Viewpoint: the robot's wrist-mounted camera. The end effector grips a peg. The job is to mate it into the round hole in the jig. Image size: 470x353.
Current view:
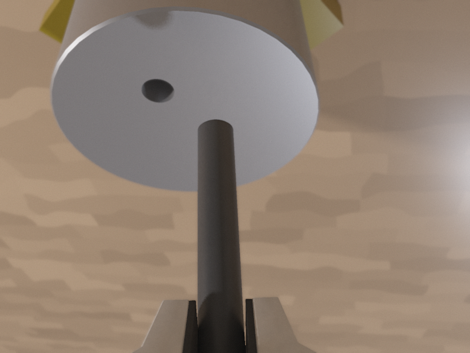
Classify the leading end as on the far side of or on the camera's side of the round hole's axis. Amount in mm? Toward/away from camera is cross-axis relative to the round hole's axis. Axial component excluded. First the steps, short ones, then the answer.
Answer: Leading end at [215, 129], round hole at [158, 91]
Gap along the axis ≈ 24.5 mm
Pushed straight in, it lands at [214, 67]
Its miss has a component of 28.1 px towards the camera
Scale that way ≈ 2.38 px/mm
Offset = 28.1 / 2.38 = 11.8 mm
Answer: Camera's side, 11.8 mm

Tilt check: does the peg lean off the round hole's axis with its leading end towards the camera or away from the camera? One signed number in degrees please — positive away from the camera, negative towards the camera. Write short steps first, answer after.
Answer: If it were straight, the peg would be seen about 50° from end-on
It's seen about 53° from end-on
Its tail end leans 53 - 50 = 3° away from the camera, so its leading end points towards the camera
Answer: -3

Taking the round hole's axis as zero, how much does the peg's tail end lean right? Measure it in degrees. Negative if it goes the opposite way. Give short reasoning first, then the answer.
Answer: Leading end at [215, 129]
50 mm back along its center line: [220, 320]
If it were straight, that would be at [217, 317]
The difference has a component of 4.5 px right
At about 4.82 px/mm, that's 4.5 / 4.82 = 0.9 mm
Its tail end leans asin(0.9 / 50) = 1° that way, so its leading end points left
Answer: +1
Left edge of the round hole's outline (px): [141, 89]
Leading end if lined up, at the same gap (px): [152, 151]
